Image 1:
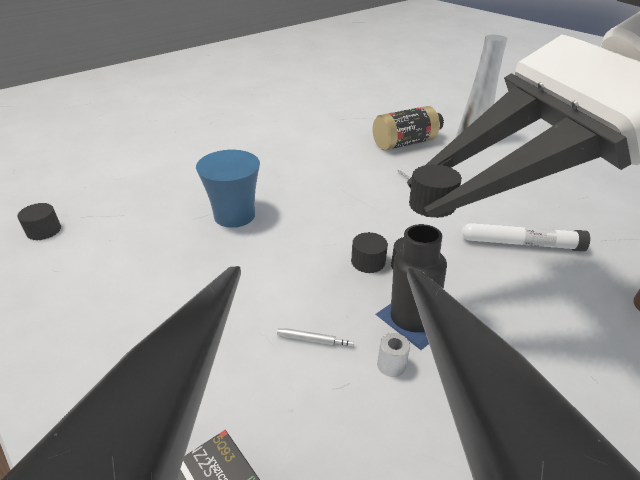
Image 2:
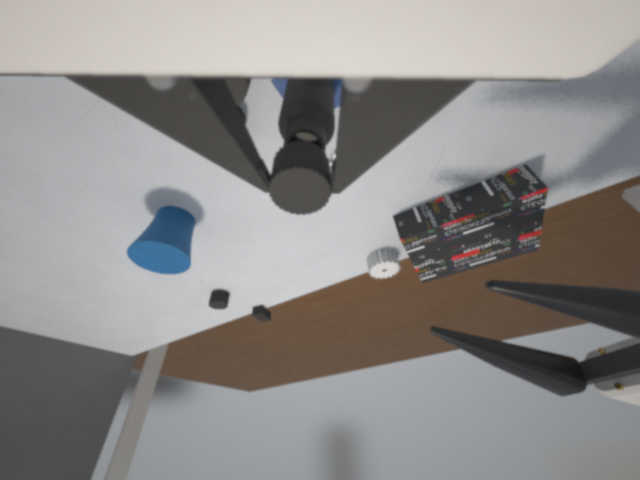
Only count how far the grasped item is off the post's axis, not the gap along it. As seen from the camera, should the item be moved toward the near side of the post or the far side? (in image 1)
near

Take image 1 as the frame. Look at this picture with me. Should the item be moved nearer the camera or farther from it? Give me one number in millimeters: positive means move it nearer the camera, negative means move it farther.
+1.7 mm

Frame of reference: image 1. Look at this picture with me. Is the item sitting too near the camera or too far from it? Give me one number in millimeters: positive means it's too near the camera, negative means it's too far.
-1.7 mm

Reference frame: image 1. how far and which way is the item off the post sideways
3.8 mm right
